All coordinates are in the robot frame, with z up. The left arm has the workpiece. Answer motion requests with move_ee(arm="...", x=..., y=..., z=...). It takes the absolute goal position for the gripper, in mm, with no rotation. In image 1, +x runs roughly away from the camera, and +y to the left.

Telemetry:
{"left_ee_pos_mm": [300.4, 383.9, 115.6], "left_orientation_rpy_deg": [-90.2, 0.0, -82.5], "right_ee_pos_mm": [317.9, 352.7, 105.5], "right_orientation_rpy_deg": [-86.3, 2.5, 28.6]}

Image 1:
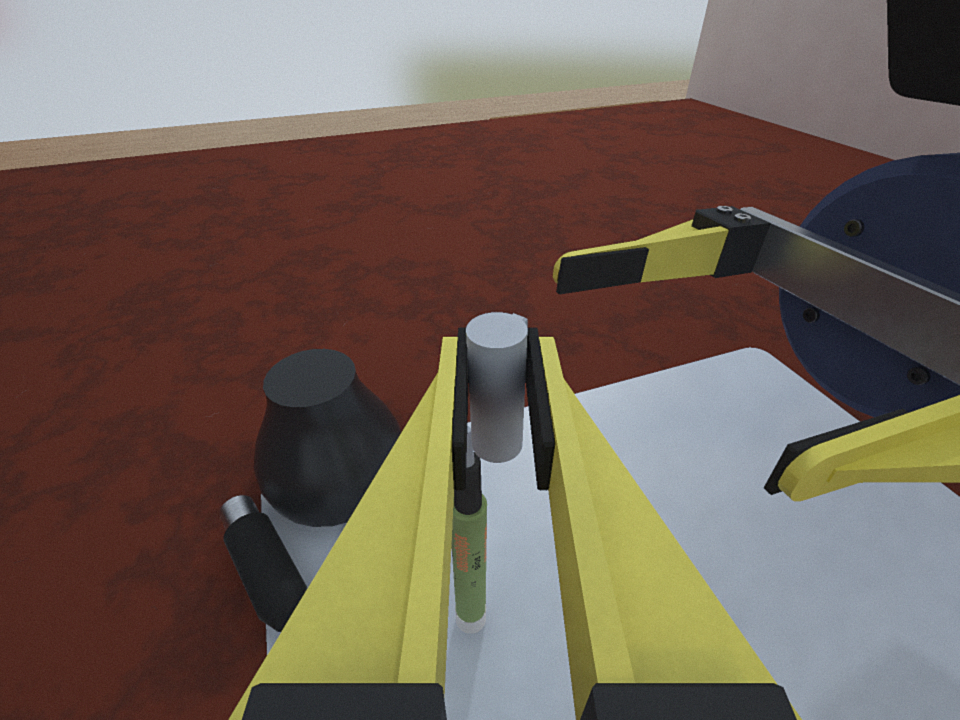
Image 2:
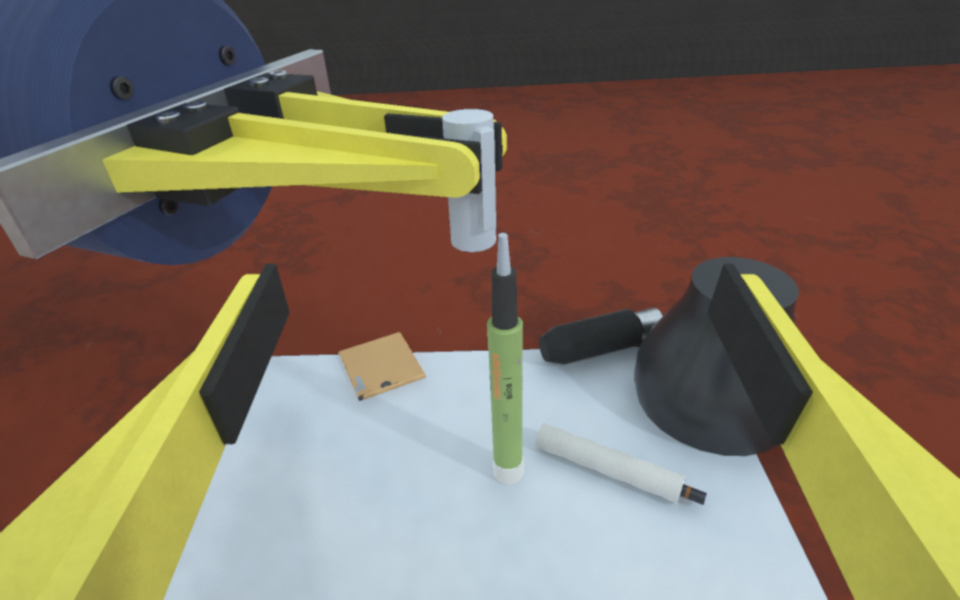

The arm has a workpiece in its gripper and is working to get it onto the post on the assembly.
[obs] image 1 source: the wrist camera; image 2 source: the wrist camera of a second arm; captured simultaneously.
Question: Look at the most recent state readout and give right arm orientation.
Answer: [-86.3, 2.5, 28.6]
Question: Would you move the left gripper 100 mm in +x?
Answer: move_ee(arm="left", x=400.4, y=383.9, z=115.6)
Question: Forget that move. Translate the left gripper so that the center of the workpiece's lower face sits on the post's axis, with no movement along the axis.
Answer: move_ee(arm="left", x=304.6, y=391.3, z=115.6)
